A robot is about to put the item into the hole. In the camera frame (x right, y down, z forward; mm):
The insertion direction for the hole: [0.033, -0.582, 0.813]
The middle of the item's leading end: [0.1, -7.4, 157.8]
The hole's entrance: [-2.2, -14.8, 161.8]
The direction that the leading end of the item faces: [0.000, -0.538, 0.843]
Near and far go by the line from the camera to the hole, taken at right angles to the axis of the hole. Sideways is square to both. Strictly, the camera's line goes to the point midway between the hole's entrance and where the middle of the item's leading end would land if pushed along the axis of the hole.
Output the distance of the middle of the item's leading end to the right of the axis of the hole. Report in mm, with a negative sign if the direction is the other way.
3
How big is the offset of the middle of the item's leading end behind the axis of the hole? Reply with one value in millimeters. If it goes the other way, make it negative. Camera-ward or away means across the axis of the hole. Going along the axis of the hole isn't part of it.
4
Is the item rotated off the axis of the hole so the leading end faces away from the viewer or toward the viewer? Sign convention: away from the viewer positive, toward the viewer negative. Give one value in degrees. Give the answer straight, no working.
3
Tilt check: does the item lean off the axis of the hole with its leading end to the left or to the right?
left
